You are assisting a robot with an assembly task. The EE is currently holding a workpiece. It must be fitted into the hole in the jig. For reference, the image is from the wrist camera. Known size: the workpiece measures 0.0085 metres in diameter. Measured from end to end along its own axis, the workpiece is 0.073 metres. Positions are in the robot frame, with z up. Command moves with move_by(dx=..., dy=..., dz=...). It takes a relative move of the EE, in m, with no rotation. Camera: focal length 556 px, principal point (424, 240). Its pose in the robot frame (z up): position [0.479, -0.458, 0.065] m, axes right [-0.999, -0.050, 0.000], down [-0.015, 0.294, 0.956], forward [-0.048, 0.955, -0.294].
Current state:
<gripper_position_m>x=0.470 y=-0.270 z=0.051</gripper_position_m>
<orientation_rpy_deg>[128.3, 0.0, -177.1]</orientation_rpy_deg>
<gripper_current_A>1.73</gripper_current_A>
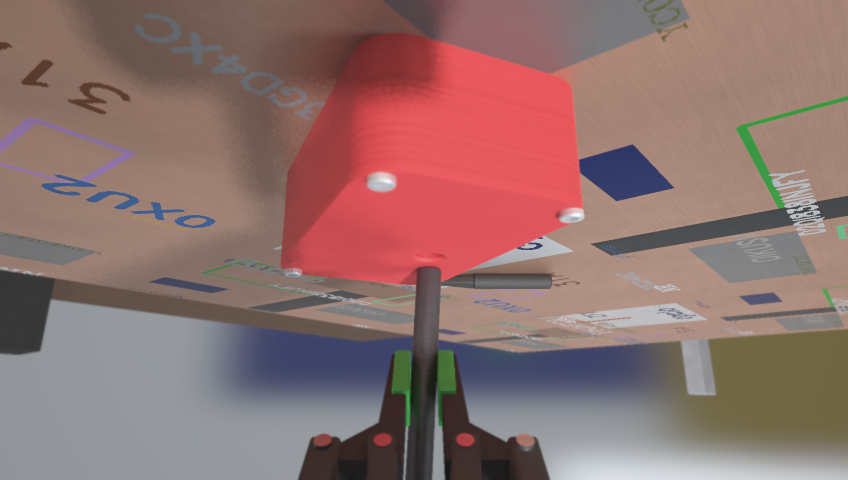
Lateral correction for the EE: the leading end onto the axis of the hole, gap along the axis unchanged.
move_by(dx=0.001, dy=-0.014, dz=0.000)
